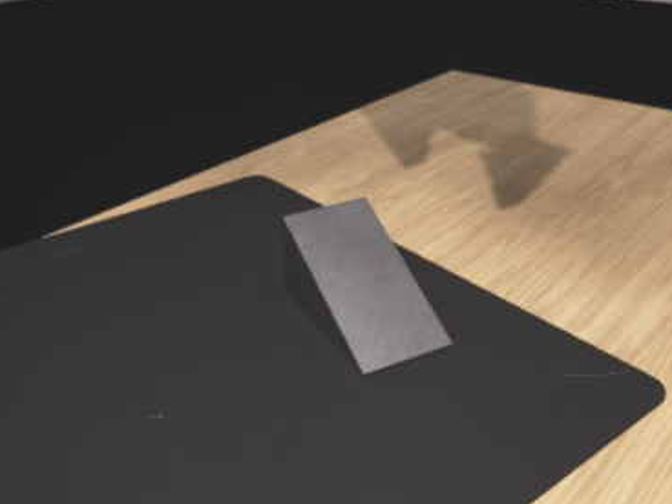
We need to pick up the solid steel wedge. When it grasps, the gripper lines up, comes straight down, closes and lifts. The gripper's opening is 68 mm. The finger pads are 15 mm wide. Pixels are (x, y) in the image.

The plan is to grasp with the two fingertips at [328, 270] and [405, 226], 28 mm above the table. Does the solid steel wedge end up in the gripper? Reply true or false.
false
